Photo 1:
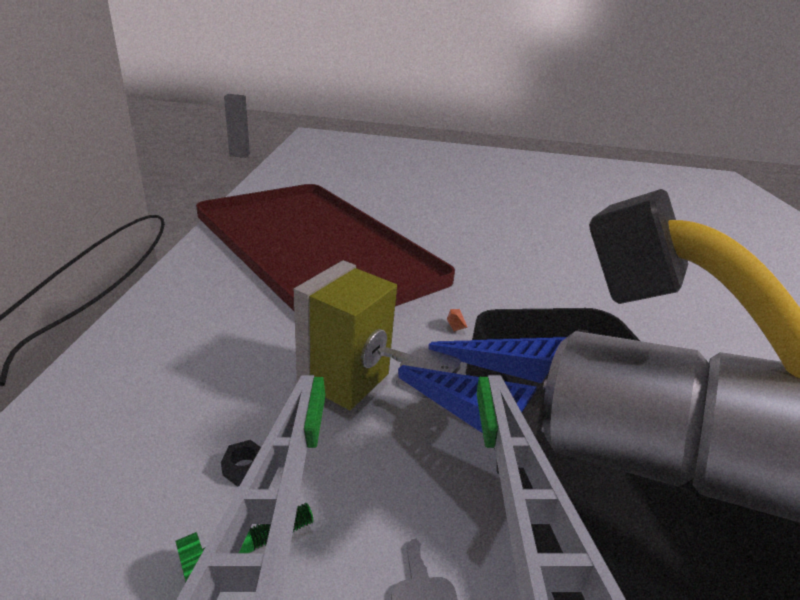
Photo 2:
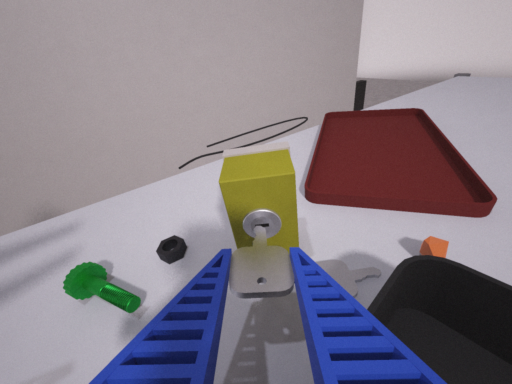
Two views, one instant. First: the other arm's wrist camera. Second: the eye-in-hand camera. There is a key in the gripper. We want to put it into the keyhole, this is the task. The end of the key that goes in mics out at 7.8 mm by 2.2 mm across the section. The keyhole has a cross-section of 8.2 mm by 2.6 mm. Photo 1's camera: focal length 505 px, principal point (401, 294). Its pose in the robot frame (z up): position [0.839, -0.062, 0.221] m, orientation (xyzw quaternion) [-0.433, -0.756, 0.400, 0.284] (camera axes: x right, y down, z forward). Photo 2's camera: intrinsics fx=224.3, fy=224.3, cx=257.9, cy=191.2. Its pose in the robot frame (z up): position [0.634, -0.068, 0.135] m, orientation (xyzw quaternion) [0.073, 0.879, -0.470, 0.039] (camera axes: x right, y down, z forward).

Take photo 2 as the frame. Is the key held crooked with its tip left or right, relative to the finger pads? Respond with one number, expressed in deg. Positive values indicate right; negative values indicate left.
-2
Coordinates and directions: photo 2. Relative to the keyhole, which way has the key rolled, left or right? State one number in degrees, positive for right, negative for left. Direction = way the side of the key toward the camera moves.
7
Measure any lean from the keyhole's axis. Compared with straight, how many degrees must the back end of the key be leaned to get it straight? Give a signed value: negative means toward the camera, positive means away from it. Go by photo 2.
+8°
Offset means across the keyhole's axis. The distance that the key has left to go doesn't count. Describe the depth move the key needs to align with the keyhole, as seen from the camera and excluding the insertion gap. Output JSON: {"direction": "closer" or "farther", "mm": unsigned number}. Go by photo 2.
{"direction": "farther", "mm": 1.7}
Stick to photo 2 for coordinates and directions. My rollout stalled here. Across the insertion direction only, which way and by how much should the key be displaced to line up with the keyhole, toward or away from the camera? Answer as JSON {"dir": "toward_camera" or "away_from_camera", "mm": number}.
{"dir": "away_from_camera", "mm": 1.7}
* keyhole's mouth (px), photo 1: (375, 349)
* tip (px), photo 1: (378, 350)
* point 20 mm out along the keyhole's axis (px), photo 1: (405, 363)
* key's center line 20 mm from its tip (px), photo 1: (409, 359)
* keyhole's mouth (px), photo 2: (262, 225)
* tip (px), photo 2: (258, 227)
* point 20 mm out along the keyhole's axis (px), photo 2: (263, 251)
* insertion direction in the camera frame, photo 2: [-0.02, -0.56, 0.83]
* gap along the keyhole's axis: 3.2 mm
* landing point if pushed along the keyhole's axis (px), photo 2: (258, 223)
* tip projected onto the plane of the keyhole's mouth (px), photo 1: (374, 348)
